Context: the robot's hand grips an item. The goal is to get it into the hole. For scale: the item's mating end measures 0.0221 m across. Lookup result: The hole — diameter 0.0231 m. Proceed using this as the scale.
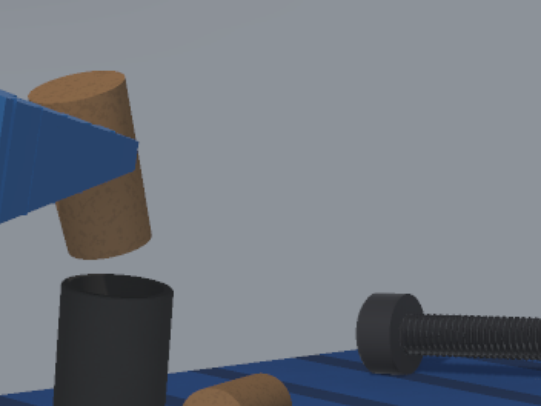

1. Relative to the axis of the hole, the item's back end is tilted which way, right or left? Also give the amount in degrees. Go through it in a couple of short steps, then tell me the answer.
Tip at (109, 243)
30 mm back along its center line: (84, 125)
If it were straight, that would be at (118, 119)
The difference has a component of 33.2 px left
At about 4.22 px/mm, that's 33.2 / 4.22 = 7.9 mm
Its back end leans asin(7.9 / 30) = 15° that way, so its tip points right
=> Left, 15 degrees
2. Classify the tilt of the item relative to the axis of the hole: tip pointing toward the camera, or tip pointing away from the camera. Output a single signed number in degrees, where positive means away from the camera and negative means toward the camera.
9
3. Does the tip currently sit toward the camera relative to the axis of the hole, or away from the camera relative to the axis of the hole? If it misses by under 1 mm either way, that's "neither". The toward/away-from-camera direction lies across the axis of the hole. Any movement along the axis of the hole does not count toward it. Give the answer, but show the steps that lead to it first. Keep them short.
Tip at (109, 243), hole at (117, 285)
Gap along the axis ≈ 11.5 mm
Pushed straight in, it lands at (106, 290)
Its miss has a component of 5.4 px toward the camera
Scale that way ≈ 0.89 px/mm
Offset = 5.4 / 0.89 = 6.1 mm
=> Toward
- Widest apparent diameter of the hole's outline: 95 px
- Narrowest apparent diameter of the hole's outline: 20 px
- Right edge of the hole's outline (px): (164, 289)
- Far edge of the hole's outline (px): (118, 275)
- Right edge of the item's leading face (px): (151, 235)
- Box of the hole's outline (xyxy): [70, 275, 164, 296]
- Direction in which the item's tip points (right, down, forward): [0.21, 0.95, 0.23]
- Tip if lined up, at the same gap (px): (120, 239)
